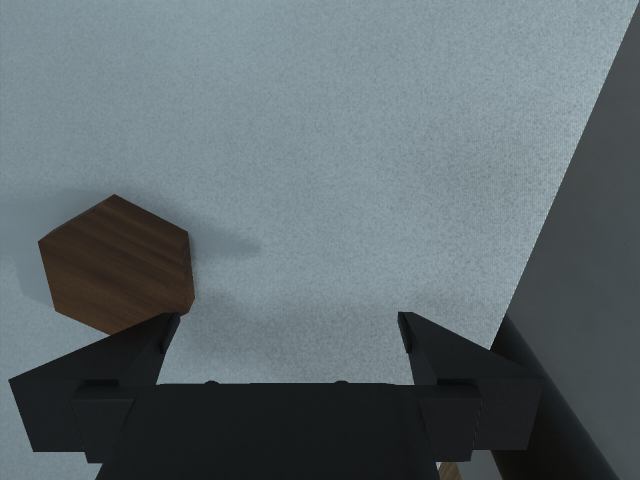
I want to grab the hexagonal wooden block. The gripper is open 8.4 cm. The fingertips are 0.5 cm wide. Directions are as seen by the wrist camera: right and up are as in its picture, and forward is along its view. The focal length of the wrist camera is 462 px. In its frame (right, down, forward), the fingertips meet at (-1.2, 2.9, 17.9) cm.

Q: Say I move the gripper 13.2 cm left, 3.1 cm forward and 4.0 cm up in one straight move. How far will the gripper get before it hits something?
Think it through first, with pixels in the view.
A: Path of the gripper's tip: (289, 316) to (3, 217)
Height above the table: 4.6 cm to 0.0 cm
After 10.1 cm, a finger hits the hexagonal wooden block at (173, 246).
Answer: About 10.1 cm

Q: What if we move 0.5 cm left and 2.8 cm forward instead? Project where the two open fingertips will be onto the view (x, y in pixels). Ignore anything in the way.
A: (188, 305) and (376, 305)

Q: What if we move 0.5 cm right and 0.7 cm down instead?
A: (191, 333) and (409, 333)

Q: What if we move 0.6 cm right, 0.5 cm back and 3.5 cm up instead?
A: (193, 225) and (416, 225)

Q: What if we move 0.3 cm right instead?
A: (188, 316) and (404, 315)
